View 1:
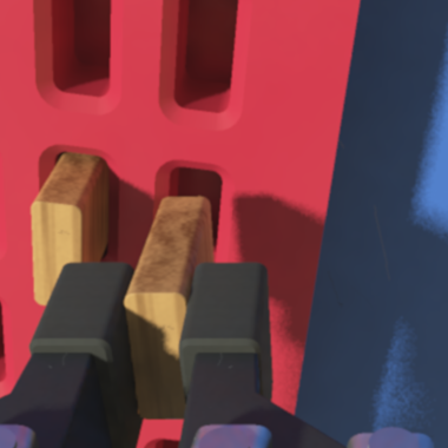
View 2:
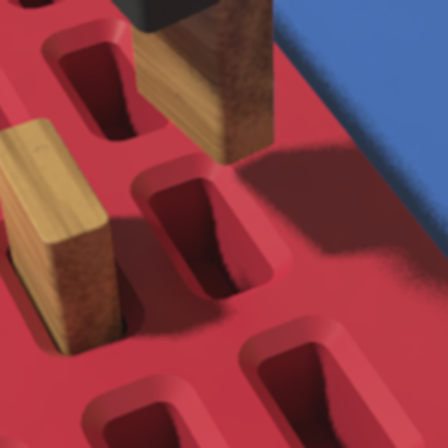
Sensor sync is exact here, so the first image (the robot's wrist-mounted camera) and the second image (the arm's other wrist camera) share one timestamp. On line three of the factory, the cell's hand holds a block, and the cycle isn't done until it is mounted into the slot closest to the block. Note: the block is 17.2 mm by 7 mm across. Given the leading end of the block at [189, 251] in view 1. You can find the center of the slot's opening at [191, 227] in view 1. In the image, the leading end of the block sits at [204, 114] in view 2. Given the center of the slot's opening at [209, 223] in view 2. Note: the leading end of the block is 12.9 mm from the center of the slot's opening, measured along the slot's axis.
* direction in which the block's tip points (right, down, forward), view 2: [0.06, 0.60, 0.80]
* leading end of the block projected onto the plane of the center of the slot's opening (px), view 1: [199, 212]

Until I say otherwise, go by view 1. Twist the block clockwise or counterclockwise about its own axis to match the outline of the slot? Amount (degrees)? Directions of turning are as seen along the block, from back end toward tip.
clockwise, 8.3°

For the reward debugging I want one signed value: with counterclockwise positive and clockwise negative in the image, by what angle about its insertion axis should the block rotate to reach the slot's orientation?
-8.3°
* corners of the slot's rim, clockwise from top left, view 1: [168, 170], [222, 177], [213, 279], [163, 273]
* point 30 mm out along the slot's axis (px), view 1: [165, 331]

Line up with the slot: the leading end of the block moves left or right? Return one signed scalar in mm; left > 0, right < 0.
0.6

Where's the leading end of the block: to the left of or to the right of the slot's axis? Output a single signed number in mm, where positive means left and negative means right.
-0.6
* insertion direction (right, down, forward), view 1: [-0.01, -0.54, 0.84]
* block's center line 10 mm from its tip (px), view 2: [199, 29]
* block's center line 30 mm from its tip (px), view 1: [161, 358]

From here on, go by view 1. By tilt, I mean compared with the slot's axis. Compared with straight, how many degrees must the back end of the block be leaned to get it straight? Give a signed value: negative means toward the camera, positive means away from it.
+4.4°
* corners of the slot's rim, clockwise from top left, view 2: [142, 183], [207, 160], [280, 266], [211, 291]

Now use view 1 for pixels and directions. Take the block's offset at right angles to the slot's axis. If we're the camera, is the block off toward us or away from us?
toward us

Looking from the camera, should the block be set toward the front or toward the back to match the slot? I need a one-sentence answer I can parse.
It should be set toward the back.
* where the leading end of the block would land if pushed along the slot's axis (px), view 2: [207, 205]

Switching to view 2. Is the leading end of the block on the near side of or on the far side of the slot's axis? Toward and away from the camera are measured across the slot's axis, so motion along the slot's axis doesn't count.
far side

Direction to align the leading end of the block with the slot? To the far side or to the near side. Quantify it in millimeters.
near side, 2.9 mm
